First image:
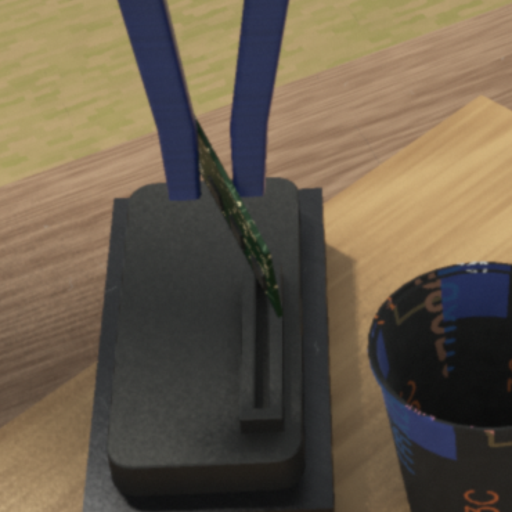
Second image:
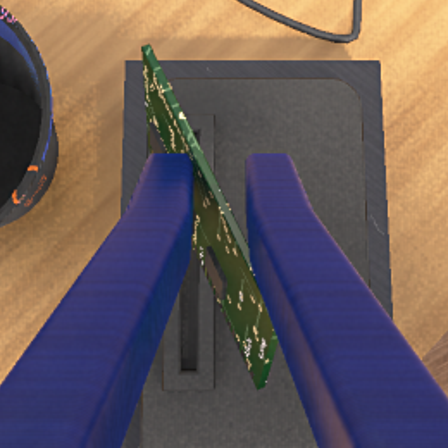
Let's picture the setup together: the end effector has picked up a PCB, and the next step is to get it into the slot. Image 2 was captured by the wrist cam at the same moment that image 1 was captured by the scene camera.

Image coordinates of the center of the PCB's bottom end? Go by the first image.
(239, 240)
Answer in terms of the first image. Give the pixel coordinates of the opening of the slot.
(261, 336)
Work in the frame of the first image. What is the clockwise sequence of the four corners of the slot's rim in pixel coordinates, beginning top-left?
(256, 272), (267, 271), (267, 406), (254, 407)
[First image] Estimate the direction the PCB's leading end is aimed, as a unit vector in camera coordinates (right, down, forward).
[0.09, 0.46, 0.89]
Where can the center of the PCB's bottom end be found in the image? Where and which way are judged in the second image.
(202, 258)
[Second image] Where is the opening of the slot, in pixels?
(189, 246)
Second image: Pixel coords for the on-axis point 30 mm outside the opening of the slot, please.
(184, 243)
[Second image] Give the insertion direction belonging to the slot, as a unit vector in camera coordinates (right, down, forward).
[0.00, 0.26, 0.97]
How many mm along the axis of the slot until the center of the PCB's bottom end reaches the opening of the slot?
35.6 mm
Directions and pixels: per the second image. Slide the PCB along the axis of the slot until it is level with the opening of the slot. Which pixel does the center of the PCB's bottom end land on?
(205, 260)
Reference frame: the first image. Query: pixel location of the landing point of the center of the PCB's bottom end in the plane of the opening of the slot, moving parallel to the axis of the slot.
(248, 329)
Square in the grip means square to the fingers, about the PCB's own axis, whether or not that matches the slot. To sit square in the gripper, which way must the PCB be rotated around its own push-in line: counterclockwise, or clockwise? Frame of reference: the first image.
It must be rotated clockwise, by 24 degrees.
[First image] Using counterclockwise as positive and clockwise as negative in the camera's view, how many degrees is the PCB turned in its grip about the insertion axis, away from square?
+24°
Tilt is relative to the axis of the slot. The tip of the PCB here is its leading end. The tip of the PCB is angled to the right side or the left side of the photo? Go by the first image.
It is angled to the right side.
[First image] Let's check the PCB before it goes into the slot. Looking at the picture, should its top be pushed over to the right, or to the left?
Right
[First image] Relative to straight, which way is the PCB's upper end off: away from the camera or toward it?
Its upper end is off toward the camera.
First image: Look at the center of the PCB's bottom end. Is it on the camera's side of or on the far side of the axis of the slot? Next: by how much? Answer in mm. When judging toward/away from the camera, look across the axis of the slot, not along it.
3.5 mm to the far side
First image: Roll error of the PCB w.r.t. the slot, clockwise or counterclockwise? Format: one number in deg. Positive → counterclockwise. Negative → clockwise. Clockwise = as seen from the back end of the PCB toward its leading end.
24
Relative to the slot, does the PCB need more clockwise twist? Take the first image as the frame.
Yes.
